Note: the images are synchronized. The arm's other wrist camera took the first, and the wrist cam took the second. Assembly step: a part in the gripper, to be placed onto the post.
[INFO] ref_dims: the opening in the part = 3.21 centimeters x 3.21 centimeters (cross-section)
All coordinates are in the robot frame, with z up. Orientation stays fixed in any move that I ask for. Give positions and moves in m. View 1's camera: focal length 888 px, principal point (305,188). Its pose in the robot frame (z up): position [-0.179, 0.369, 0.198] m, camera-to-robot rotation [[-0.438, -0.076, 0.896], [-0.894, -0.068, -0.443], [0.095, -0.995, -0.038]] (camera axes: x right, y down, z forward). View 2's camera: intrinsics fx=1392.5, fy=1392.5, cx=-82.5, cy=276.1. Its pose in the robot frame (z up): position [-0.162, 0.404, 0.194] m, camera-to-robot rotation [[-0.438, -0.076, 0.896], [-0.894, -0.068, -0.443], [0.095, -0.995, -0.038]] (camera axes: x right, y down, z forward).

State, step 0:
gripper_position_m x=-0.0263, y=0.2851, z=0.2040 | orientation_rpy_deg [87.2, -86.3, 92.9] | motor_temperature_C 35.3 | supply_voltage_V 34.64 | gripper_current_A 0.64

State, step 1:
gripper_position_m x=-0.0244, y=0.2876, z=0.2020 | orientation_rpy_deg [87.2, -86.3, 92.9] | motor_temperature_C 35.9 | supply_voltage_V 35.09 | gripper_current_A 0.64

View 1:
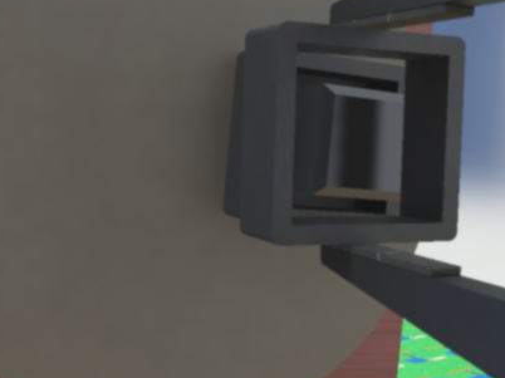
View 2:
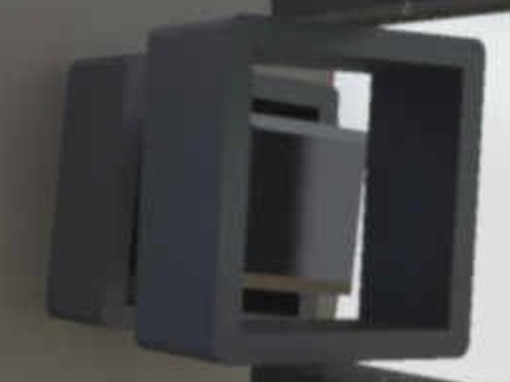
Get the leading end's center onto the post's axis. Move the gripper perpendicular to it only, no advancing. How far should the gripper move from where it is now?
x=0.0000, y=-0.0131, z=-0.0008
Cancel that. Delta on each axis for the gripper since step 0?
x=0.0019, y=0.0025, z=-0.0020
